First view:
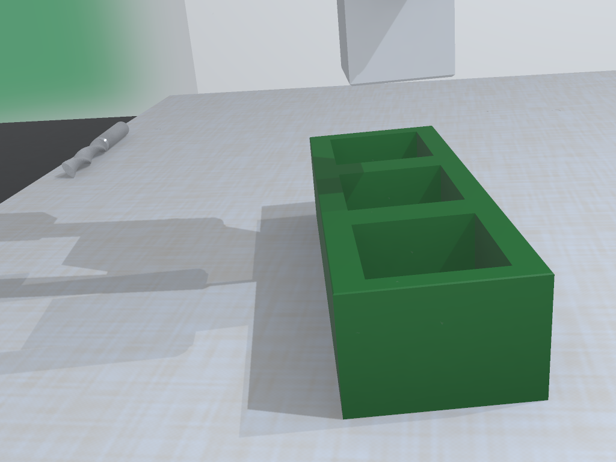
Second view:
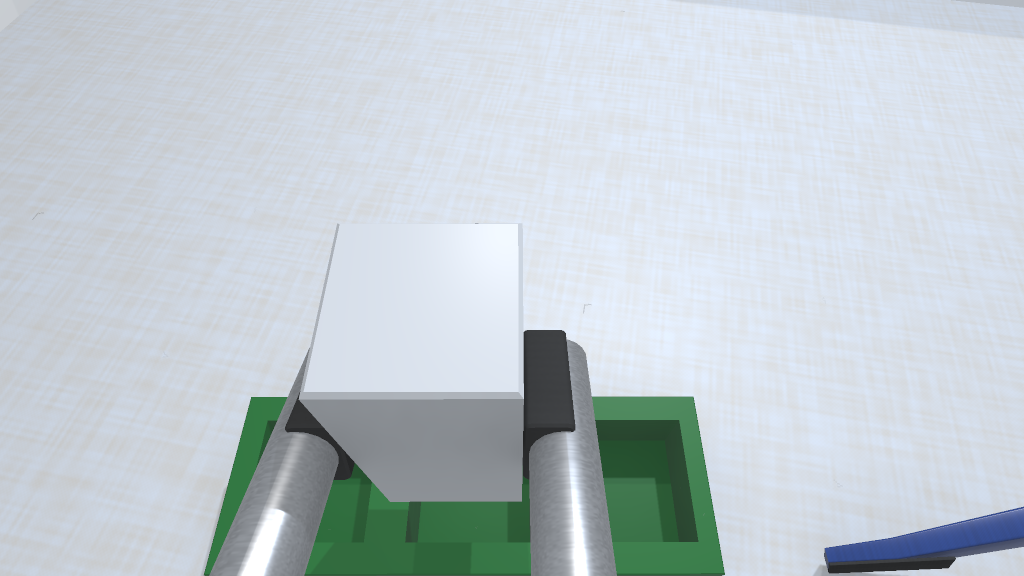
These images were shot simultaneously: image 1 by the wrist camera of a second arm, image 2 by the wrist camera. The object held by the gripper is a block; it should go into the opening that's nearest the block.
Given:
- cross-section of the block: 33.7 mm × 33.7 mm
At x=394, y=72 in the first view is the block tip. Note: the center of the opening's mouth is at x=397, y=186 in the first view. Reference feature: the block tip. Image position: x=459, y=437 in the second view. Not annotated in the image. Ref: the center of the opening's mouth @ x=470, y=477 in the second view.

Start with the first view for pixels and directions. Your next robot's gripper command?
It's lined up and straight, so slide it straight in.
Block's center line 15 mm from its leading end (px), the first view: x=392, y=27
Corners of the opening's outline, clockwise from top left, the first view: x=338, y=174, x=440, y=165, x=465, y=199, x=347, y=210
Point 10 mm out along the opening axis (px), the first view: x=396, y=159
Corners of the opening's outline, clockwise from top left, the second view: x=417, y=420, x=529, y=420, x=531, y=542, x=405, y=542
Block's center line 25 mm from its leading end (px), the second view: x=450, y=404
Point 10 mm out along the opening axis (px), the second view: x=468, y=469
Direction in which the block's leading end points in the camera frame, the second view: [0.00, 0.53, 0.85]
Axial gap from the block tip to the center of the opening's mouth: 40.7 mm
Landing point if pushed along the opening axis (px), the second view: x=470, y=475
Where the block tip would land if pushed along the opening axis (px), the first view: x=399, y=185
